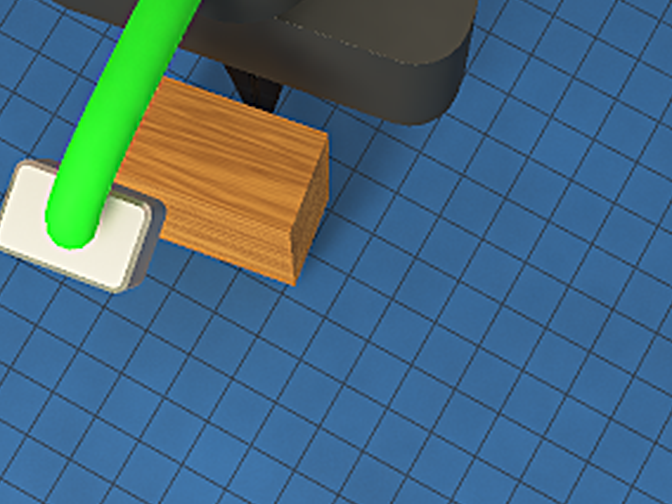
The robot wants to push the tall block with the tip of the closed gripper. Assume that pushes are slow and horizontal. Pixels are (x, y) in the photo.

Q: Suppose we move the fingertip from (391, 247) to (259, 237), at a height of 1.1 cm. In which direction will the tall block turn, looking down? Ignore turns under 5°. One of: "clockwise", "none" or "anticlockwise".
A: clockwise
